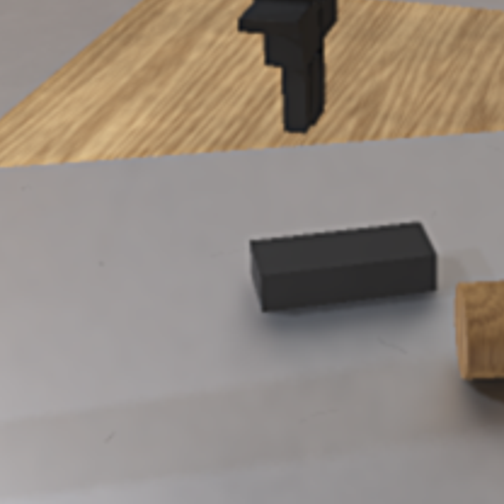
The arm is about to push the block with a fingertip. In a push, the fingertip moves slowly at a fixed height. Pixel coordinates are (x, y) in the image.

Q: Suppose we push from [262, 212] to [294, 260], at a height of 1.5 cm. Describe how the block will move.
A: It slides, and turns counterclockwise by about 30° (seen from above).
